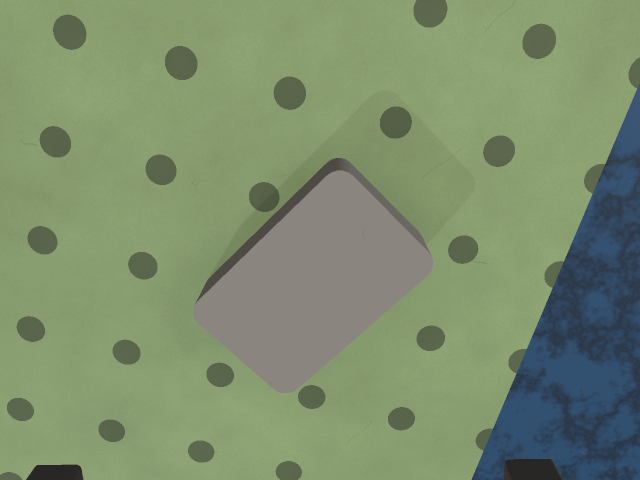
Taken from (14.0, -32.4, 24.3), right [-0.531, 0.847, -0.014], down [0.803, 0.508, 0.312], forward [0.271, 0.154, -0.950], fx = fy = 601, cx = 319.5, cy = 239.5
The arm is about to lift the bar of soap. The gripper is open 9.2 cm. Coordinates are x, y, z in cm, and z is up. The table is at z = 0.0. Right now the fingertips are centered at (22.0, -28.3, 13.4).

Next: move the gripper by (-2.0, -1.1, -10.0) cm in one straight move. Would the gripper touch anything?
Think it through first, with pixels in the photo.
Path of the gripper's tip: (292, 474) to (311, 236)
Height above the table: 13.4 cm to 3.4 cm
Nothing is in the way.
Answer: No

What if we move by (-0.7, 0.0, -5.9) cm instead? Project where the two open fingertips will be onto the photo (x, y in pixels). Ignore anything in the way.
(167, 330) and (465, 325)

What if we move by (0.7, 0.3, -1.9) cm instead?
(111, 449) and (475, 445)

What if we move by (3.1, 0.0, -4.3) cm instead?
(95, 450) and (399, 446)

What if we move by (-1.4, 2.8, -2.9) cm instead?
(243, 413) and (591, 408)

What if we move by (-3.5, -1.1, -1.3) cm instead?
(126, 304) and (542, 297)

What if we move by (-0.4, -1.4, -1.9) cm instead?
(69, 389) and (446, 383)
